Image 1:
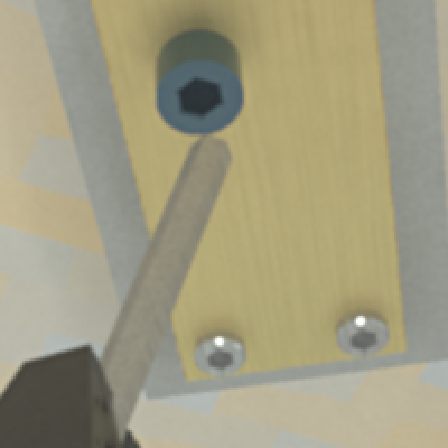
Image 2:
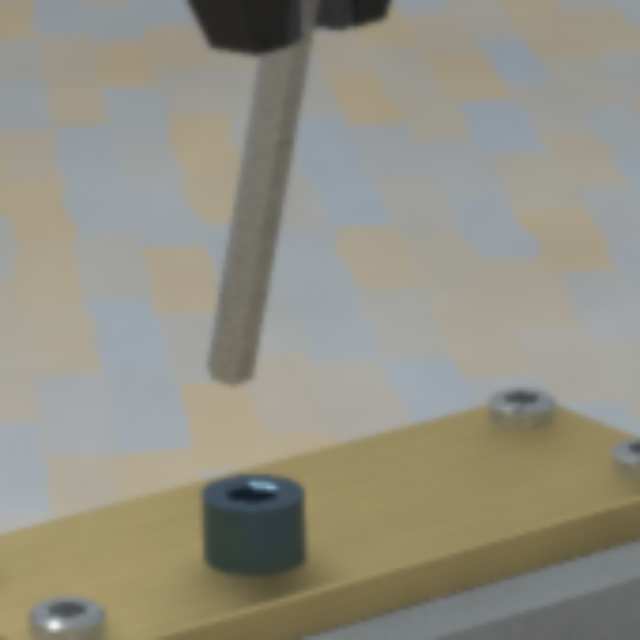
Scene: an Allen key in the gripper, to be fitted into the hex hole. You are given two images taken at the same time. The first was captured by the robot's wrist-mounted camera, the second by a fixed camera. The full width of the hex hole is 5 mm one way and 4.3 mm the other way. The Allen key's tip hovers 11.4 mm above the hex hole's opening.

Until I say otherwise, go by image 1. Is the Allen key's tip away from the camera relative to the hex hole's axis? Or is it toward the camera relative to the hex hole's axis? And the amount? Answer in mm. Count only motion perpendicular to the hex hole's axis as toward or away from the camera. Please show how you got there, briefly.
Image 1: tip at (212, 149), hex hole at (199, 99)
Image 2: tip at (229, 374), hex hole at (252, 492)
Let g be the gap along the axis, d the offset away from image 1's camera, and s the offset to the right in image 1
s ≈ 1.1 mm
In image 1 it looks 5.1 mm out along the axis: 0.55 g + 0.83 d - 0.01 s = 5.1
In image 2 it looks 10.7 mm out along the axis: 0.94 g + 0.17 d + 0.31 s = 10.7
Solving: g = 11.3 mm, d = -1.3 mm
Answer: Toward, 1.3 mm

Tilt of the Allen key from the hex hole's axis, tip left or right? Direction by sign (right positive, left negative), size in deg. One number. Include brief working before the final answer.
Tip at (212, 149)
30 mm back along its center line: (125, 363)
If it were straight, that would be at (224, 357)
The difference has a component of 100.3 px left
At about 11.71 px/mm, that's 100.3 / 11.71 = 8.6 mm
Its back end leans asin(8.6 / 30) = 17° that way, so its tip points right
Answer: 17

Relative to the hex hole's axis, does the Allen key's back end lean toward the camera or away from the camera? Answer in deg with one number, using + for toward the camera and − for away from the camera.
-3

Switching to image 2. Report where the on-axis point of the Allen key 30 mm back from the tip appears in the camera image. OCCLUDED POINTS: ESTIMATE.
(278, 89)

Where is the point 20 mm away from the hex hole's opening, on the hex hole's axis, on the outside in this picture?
(245, 285)

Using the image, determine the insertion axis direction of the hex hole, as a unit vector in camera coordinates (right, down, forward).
[0.06, 0.97, 0.23]

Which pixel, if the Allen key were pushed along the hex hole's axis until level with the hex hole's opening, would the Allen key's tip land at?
(233, 491)

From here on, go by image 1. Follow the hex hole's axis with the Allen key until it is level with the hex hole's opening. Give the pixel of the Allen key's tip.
(209, 87)

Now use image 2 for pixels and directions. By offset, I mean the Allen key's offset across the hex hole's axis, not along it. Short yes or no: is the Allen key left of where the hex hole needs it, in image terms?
Yes

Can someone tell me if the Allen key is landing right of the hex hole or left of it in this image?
It's landing left of it.

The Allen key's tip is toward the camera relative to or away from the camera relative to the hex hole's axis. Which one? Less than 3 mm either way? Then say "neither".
neither
